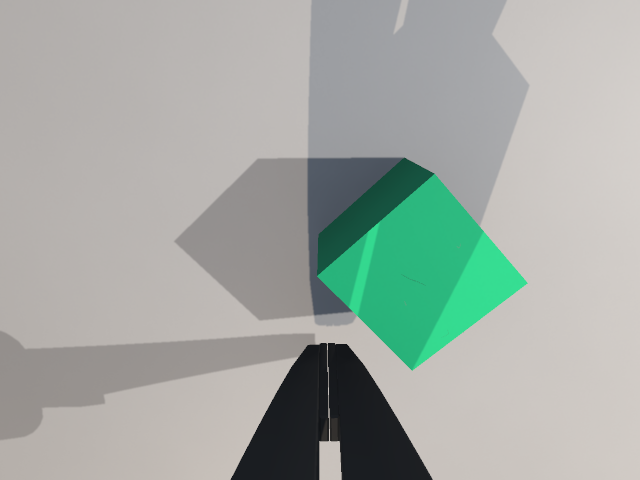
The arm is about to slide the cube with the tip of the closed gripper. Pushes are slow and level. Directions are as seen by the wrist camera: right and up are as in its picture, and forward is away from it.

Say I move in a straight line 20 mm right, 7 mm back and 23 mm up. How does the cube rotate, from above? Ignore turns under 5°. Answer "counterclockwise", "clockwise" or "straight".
counterclockwise
